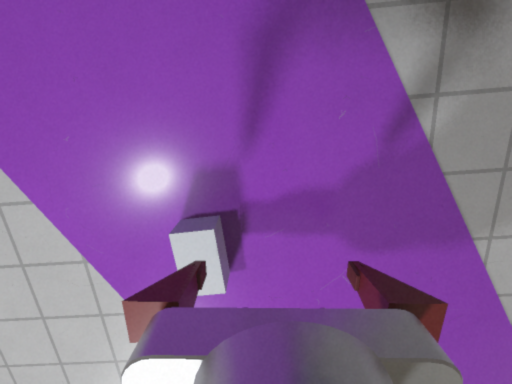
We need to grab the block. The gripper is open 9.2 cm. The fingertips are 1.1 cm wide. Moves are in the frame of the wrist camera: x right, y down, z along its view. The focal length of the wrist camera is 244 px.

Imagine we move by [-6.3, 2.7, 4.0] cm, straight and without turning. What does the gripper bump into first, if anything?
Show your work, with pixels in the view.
Path of the gripper's tip: [276, 268] to [195, 285]
Height above the table: 4.6 cm to 1.7 cm
Nothing is in the way.
Answer: Nothing

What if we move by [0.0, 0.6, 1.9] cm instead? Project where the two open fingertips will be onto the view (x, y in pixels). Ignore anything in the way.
[211, 267] and [337, 267]

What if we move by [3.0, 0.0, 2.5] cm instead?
[252, 257] and [373, 258]

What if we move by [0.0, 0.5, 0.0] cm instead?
[206, 275] and [346, 276]

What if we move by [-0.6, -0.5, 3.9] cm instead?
[208, 246] and [321, 246]

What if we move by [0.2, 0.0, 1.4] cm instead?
[213, 261] and [343, 262]
